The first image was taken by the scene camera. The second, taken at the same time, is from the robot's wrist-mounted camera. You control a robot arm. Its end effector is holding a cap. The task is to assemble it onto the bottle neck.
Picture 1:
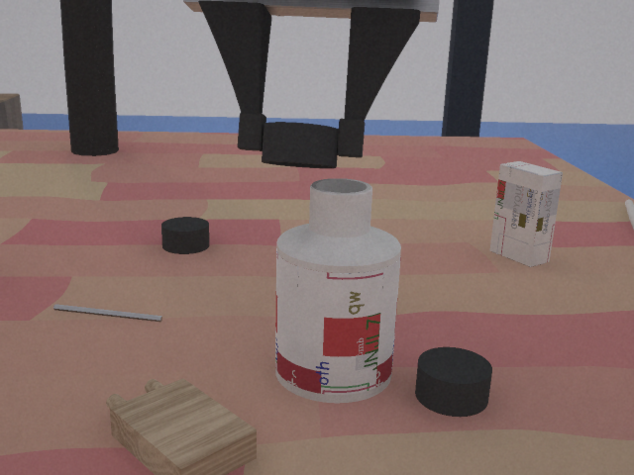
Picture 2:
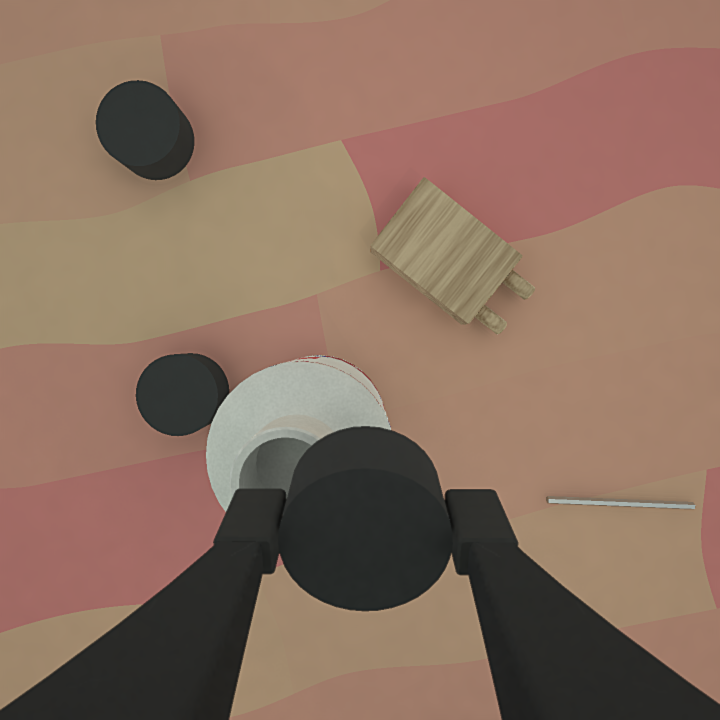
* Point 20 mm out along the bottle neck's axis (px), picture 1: (343, 138)
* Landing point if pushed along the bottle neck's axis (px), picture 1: (298, 183)
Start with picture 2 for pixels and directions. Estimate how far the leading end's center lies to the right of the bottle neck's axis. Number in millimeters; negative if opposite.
+17.4
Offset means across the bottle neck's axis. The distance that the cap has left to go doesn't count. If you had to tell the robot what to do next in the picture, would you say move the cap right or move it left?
I'd say move it left.
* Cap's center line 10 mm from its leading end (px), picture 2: (365, 522)
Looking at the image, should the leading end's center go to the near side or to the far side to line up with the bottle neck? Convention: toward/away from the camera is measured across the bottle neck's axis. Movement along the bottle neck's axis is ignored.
Far side
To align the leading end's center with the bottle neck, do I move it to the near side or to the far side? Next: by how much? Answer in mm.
5.3 mm to the far side
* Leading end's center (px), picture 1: (298, 165)
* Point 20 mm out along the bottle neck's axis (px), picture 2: (268, 516)
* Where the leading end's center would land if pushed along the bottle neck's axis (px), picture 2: (365, 480)
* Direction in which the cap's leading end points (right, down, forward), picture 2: [0.01, -0.33, 0.94]
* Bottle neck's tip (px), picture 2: (285, 483)
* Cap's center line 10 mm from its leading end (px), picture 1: (300, 141)
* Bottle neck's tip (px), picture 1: (341, 185)
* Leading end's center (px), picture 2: (365, 492)
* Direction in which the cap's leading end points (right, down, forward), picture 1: [-0.08, 1.00, 0.04]
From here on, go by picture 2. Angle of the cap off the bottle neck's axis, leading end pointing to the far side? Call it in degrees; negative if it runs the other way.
-16
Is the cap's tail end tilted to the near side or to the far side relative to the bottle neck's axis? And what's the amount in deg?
16 degrees to the far side
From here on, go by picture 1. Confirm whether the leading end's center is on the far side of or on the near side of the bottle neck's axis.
Far side
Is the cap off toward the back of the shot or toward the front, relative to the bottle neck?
Toward the back
